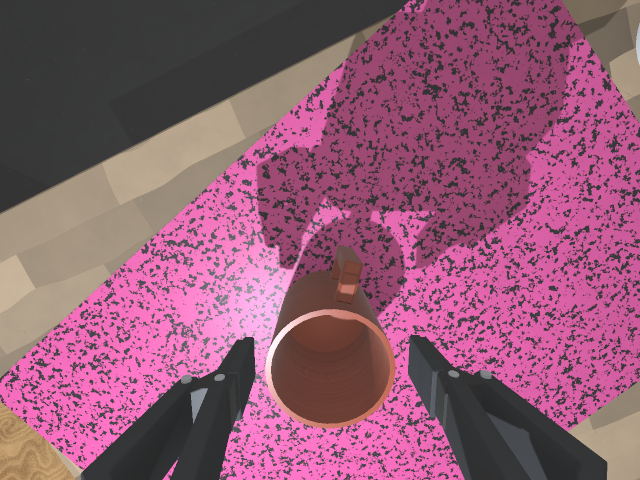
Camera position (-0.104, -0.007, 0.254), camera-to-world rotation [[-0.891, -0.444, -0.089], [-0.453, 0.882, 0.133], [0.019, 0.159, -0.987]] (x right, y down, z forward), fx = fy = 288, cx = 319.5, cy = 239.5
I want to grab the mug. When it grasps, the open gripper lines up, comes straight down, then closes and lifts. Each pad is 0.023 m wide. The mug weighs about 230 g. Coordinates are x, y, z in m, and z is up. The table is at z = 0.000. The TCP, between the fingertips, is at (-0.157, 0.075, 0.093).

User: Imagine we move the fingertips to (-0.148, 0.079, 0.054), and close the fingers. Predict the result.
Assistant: A finger hits the mug on the way in.
